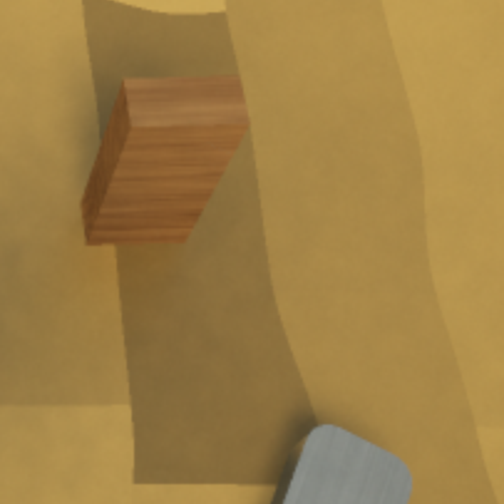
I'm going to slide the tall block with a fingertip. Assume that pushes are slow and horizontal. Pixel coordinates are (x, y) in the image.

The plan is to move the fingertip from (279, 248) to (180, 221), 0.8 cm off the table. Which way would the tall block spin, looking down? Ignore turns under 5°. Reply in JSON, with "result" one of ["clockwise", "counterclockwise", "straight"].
{"result": "straight"}
